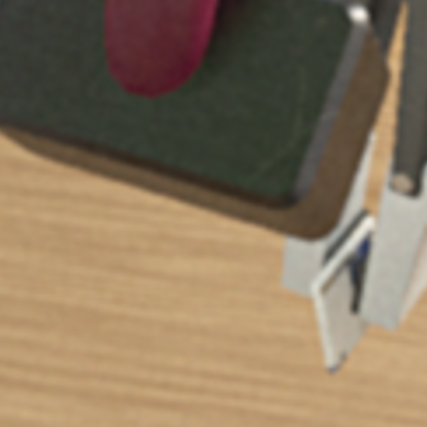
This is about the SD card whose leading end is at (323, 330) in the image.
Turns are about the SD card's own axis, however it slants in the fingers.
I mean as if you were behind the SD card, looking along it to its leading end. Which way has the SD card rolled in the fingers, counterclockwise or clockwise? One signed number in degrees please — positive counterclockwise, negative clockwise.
-19
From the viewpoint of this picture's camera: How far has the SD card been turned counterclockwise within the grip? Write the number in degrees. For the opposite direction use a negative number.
19
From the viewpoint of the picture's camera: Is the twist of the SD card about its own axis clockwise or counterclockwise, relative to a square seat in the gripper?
counterclockwise
